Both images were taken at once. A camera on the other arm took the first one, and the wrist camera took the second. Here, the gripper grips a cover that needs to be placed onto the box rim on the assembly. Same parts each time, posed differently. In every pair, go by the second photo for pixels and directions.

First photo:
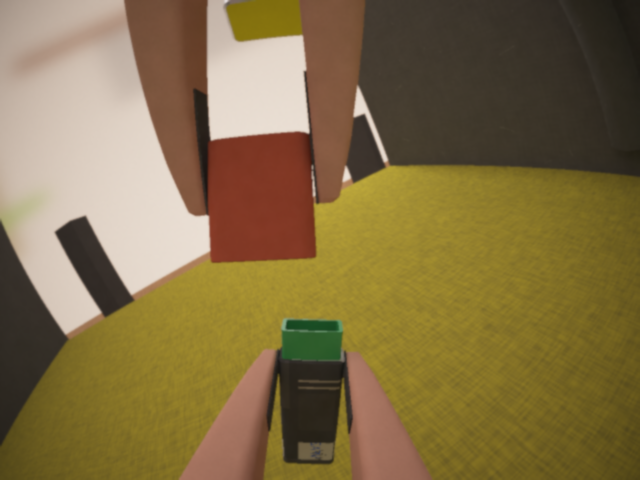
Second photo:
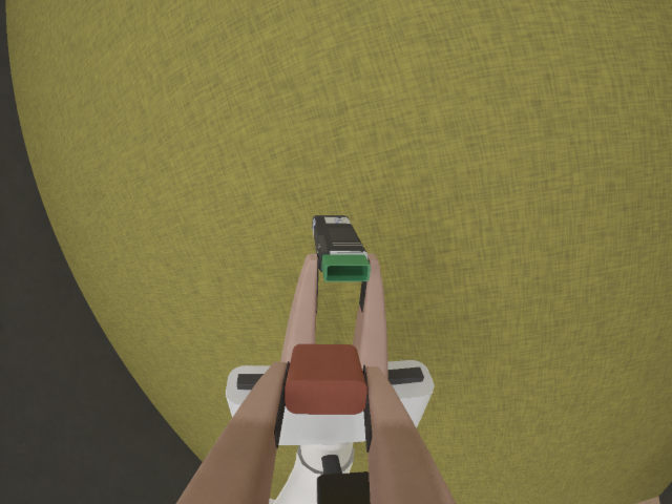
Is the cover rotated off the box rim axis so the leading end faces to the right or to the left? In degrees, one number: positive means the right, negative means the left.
1

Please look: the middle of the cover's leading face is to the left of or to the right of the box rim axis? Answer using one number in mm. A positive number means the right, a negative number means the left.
-17.6

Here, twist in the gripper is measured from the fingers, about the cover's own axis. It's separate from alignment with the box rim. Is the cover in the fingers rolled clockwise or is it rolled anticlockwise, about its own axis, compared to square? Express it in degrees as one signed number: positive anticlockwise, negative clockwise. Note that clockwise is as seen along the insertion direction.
1

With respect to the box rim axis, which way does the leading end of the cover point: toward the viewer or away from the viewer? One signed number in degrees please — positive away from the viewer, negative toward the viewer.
16
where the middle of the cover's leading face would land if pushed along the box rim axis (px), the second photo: [319, 316]
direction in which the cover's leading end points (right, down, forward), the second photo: [-0.03, -0.12, 0.99]
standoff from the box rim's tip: 32.3 mm

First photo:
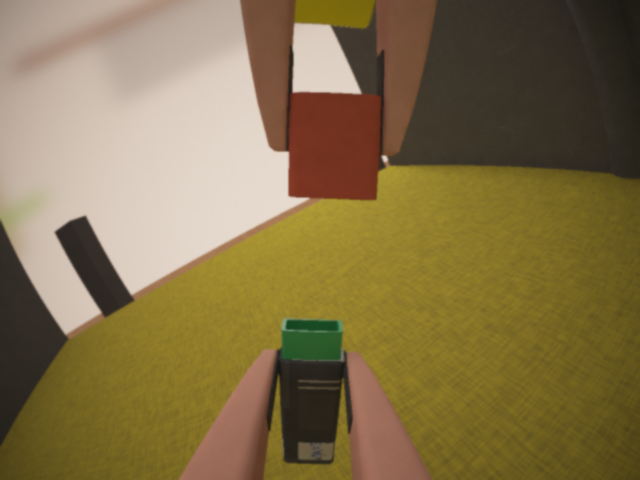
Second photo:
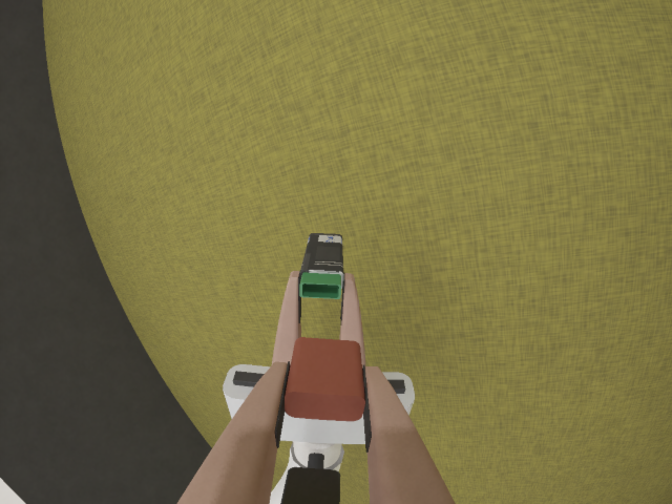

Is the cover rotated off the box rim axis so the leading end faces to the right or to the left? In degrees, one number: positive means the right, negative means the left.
0

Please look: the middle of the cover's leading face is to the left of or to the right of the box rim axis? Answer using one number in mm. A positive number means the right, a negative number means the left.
5.0

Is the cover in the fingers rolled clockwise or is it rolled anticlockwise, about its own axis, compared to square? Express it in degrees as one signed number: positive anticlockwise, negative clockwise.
-2

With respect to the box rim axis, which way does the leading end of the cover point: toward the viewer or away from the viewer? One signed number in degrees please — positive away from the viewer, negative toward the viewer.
0
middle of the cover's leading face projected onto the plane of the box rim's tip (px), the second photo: [329, 296]
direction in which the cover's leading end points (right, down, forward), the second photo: [0.02, -0.37, 0.93]
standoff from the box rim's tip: 46.3 mm
